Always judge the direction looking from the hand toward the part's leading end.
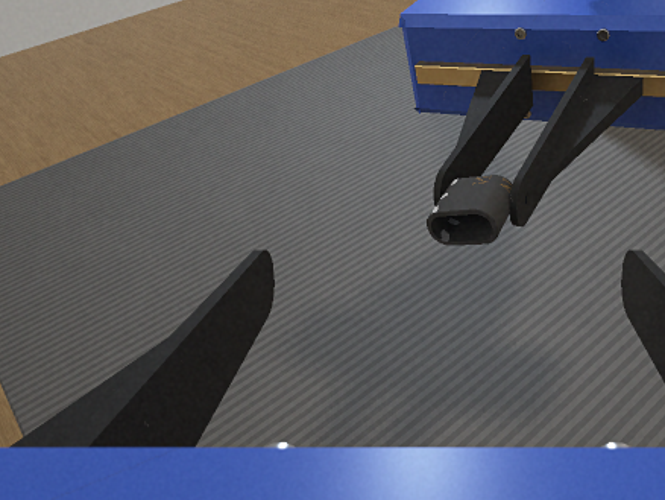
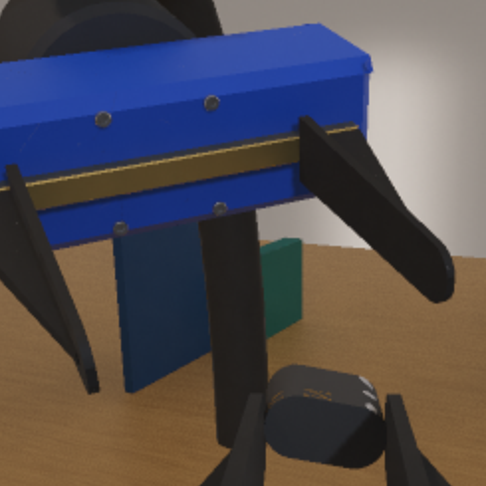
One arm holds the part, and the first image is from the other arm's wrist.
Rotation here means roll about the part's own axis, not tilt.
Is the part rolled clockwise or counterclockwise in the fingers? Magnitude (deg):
12° clockwise
